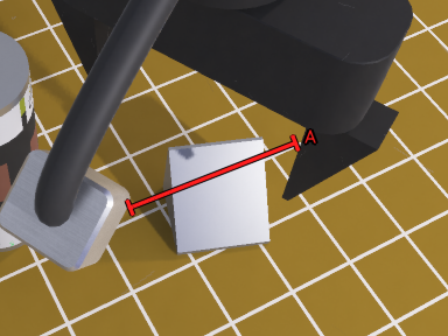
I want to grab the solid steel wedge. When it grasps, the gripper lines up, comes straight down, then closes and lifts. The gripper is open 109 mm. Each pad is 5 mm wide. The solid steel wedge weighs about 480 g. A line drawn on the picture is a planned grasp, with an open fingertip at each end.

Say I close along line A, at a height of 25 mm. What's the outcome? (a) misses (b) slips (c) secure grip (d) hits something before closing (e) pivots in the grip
c
